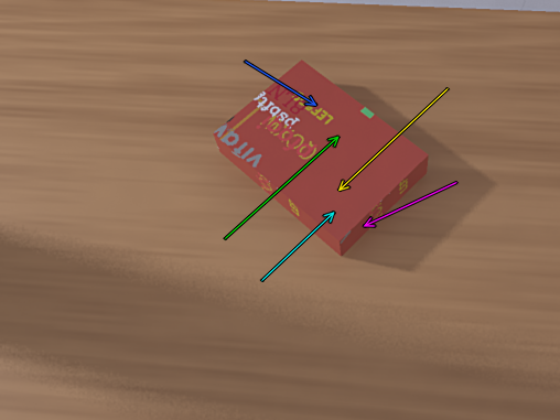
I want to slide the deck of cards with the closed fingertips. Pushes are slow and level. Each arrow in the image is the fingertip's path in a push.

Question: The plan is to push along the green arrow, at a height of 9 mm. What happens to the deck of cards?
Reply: It slides along with almost no turn.
